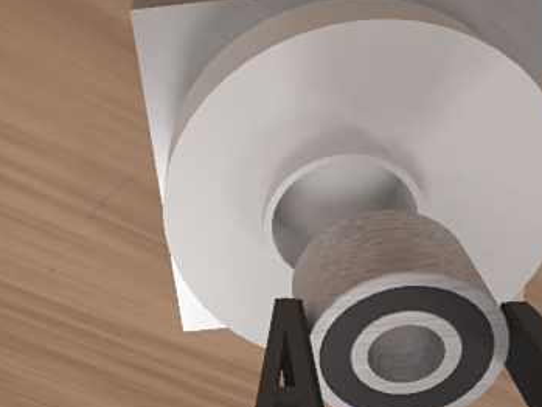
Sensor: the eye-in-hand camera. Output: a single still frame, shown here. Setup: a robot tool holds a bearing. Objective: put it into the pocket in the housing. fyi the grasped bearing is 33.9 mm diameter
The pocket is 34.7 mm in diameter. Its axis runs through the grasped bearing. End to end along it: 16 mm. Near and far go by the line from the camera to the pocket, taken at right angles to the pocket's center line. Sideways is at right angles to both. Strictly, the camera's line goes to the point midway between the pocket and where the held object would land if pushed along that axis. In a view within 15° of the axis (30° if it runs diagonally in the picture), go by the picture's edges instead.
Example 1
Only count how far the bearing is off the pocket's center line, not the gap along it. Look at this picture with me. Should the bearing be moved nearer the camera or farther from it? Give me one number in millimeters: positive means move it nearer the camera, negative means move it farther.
-5.2 mm
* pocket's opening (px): (344, 225)
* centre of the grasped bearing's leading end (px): (380, 284)
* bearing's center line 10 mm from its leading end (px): (395, 324)
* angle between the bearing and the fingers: 0.8°
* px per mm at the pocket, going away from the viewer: 3.5
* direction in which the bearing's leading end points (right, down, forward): [0.01, -0.37, 0.93]
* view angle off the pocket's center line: 37.8°
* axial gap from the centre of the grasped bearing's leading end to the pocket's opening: 26.7 mm
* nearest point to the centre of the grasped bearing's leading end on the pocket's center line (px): (373, 308)
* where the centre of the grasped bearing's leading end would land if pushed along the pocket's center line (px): (349, 204)
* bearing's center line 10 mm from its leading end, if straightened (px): (395, 324)
